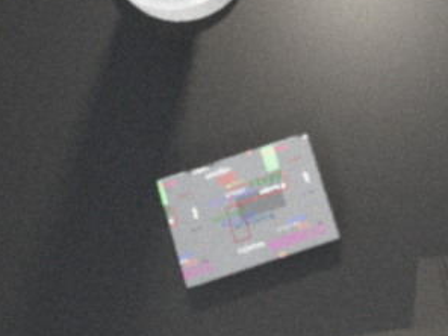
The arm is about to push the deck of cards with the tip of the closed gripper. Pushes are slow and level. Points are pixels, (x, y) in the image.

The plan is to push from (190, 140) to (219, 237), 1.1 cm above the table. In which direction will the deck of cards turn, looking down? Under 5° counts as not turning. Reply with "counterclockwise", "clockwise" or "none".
counterclockwise
